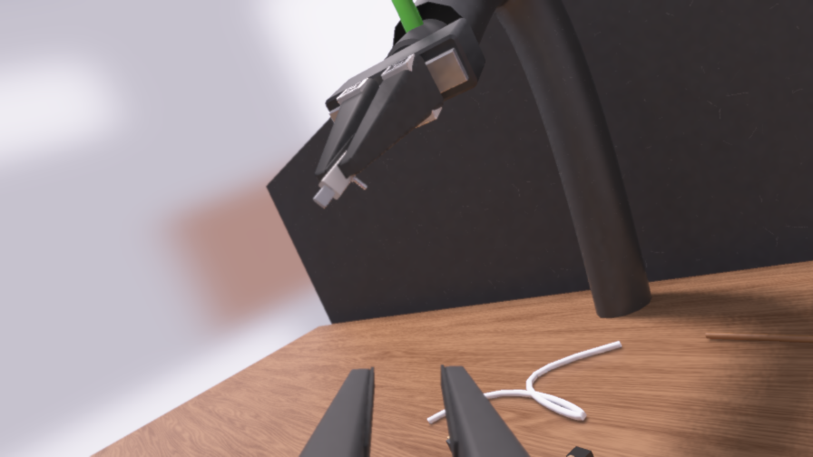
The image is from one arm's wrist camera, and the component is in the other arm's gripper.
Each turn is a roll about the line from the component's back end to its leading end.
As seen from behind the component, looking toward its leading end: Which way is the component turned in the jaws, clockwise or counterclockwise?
Clockwise
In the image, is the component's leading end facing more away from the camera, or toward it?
Toward
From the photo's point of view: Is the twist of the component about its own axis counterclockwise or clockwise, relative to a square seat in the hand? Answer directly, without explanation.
Counterclockwise
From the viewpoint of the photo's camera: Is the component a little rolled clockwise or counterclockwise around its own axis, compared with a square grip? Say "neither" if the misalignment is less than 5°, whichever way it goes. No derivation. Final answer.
Counterclockwise
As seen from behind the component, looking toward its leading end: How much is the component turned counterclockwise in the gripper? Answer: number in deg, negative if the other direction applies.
-23
